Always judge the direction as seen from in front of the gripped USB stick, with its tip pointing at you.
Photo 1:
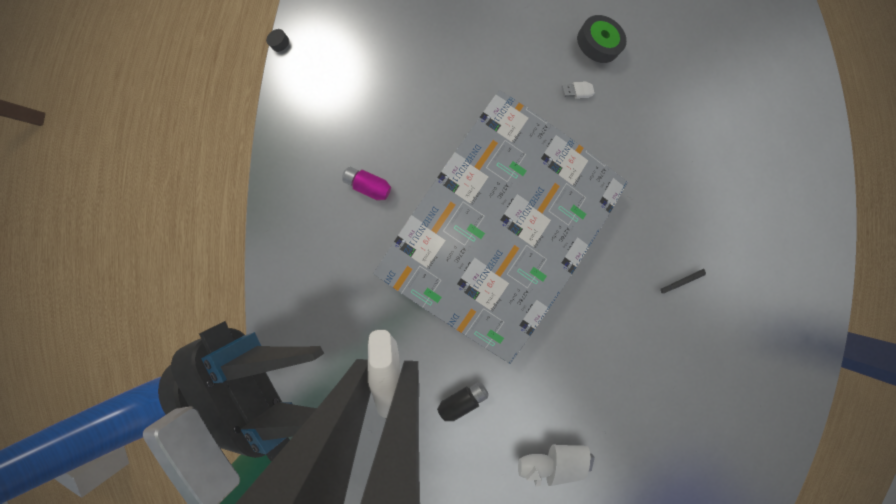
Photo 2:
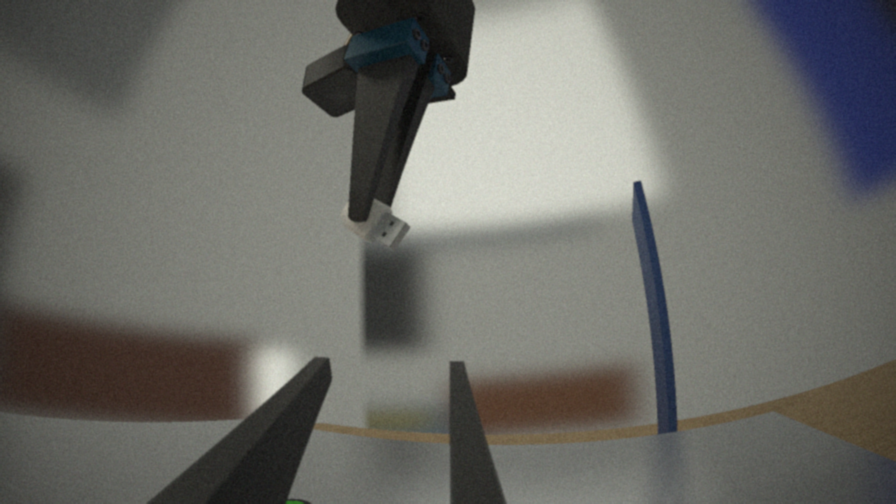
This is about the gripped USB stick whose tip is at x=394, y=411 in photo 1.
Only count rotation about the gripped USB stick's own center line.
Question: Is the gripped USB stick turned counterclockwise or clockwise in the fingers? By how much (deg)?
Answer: 9° clockwise
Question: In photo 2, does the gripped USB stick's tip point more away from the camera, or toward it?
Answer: Toward
